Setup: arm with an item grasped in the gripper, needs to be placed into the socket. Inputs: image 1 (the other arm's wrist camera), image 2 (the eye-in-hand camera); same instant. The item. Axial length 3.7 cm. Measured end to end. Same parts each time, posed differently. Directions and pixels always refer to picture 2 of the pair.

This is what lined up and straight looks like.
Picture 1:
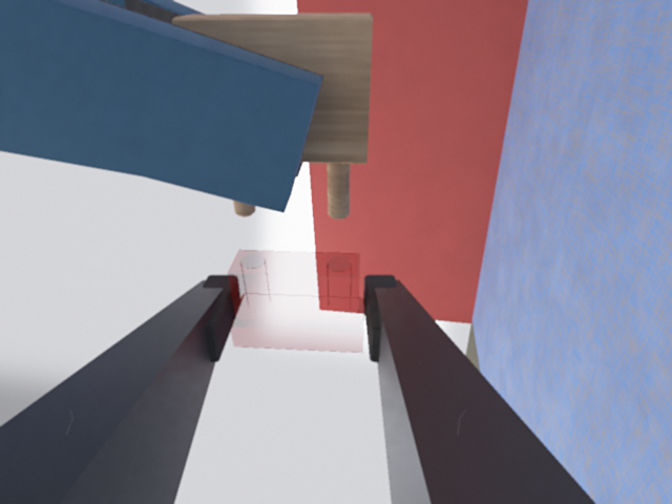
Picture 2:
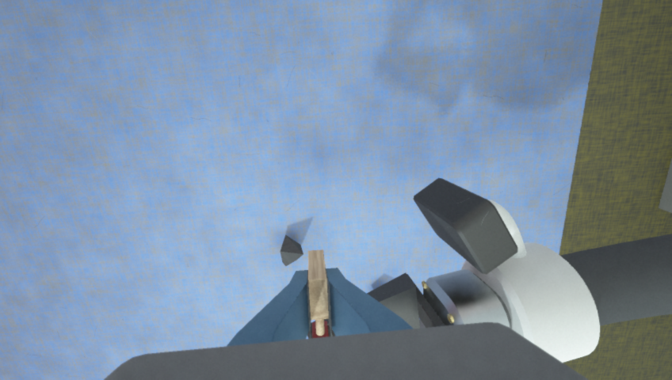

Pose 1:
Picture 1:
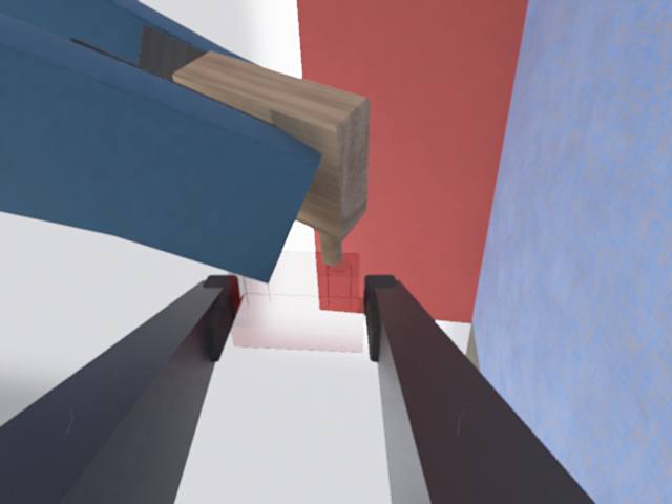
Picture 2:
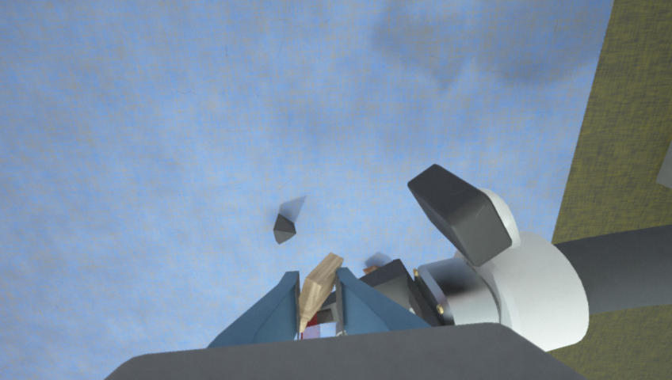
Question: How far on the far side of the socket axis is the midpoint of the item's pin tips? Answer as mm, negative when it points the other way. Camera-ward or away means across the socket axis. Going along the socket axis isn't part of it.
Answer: 0.1

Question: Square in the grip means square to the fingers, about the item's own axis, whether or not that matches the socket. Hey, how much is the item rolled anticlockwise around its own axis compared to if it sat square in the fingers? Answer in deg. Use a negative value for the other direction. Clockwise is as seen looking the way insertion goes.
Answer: -29

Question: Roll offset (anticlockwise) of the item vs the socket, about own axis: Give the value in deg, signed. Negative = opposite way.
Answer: -29
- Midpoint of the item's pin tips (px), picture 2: (308, 318)
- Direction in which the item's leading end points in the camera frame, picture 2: [-0.29, 0.89, 0.34]
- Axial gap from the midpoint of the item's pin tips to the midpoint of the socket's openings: 5.7 mm

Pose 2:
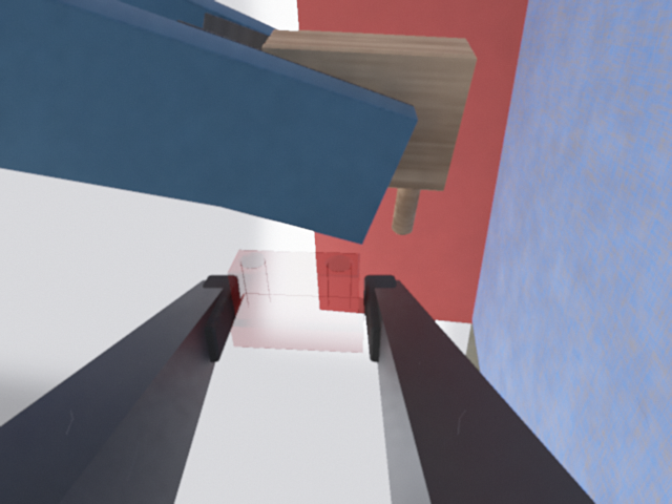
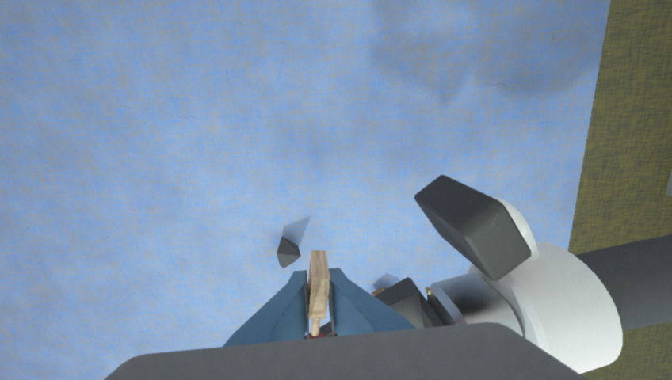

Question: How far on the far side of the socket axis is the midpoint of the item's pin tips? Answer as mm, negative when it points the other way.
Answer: 13.7

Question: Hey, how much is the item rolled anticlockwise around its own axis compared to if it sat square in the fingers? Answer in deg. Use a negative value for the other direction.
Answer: 0

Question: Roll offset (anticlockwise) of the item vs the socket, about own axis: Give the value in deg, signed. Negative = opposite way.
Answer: 0
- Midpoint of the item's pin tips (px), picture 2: (314, 321)
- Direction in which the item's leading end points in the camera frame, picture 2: [-0.10, 0.97, 0.24]
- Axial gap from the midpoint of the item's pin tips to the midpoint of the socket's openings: 9.7 mm

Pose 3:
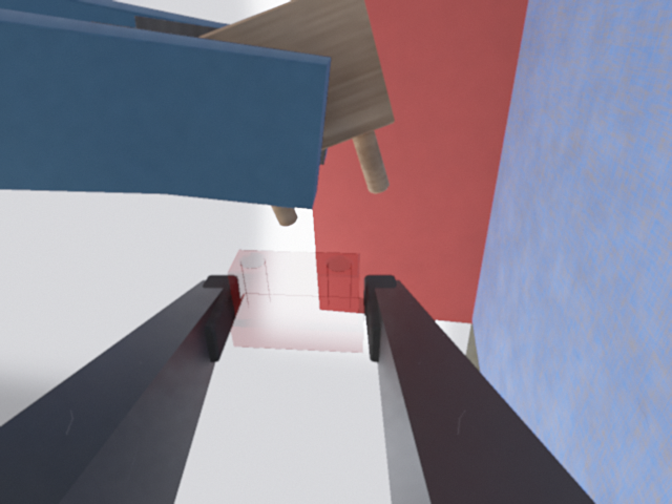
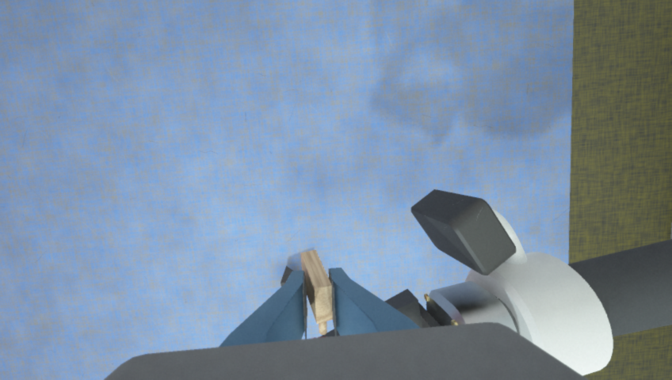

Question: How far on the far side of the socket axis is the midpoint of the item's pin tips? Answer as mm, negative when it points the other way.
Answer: 9.3

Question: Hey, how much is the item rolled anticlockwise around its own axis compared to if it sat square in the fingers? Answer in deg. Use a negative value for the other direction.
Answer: 13

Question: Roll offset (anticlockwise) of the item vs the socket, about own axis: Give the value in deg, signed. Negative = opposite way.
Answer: 13
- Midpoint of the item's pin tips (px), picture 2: (318, 318)
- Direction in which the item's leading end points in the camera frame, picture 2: [0.02, 0.91, 0.42]
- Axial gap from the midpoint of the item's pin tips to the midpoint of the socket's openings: 14.7 mm

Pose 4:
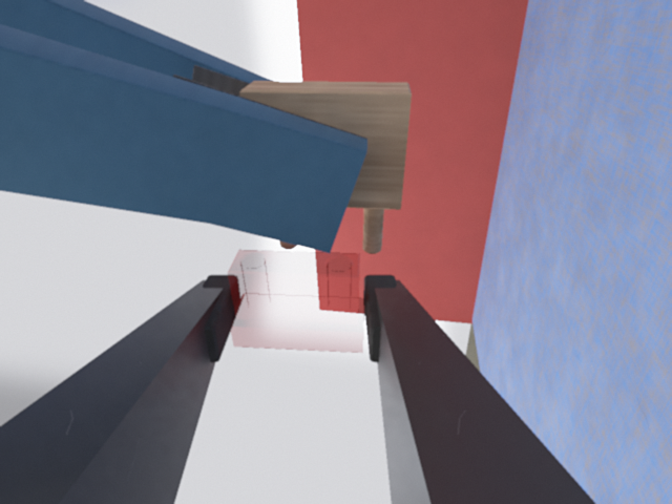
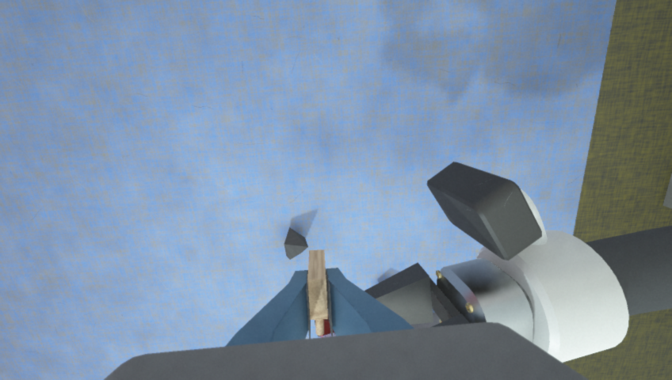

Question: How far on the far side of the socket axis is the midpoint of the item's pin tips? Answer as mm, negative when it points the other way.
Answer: 7.5

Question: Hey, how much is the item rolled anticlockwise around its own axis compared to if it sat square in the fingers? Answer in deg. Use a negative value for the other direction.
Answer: -2

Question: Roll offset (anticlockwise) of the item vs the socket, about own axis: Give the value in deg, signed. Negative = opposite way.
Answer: -2
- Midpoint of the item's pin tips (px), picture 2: (319, 320)
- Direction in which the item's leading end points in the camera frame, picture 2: [0.03, 0.96, 0.28]
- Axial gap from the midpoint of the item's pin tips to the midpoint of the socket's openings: 0.3 mm
